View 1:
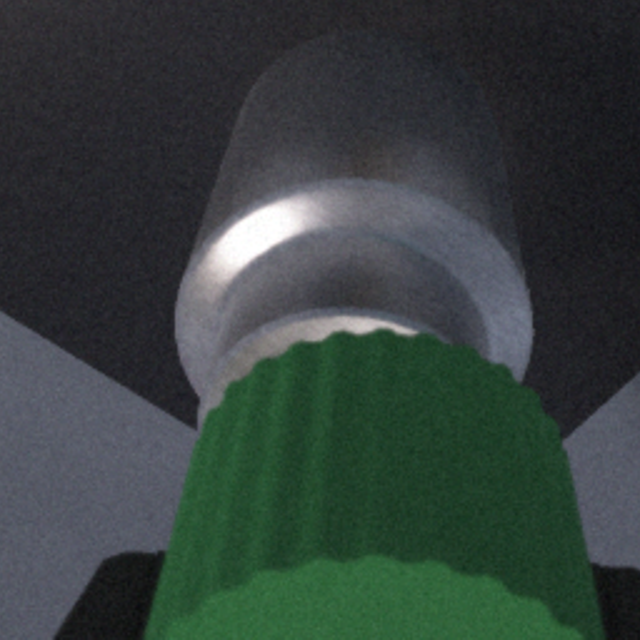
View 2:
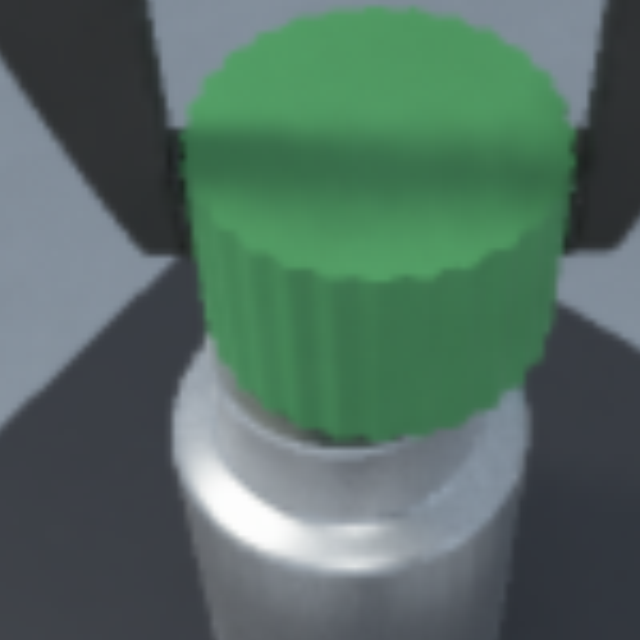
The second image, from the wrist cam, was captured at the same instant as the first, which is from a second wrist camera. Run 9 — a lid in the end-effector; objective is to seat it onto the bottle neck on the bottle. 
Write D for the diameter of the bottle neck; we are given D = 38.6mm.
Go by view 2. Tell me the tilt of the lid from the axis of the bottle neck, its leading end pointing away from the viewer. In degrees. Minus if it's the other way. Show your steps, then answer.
If it were straight, the lid would be seen about 39° from end-on
It's seen about 39° from end-on
Its tail end leans 39 - 39 = 0°
Final answer: 0
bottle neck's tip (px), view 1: (346,436)
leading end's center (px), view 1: (380,483)
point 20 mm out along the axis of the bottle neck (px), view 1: (337,567)
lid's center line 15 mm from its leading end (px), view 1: (377,590)
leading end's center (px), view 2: (379,297)
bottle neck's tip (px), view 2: (346,335)
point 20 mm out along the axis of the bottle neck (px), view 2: (343,239)
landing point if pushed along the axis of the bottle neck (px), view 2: (379,333)
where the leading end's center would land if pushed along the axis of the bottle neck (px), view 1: (381,436)
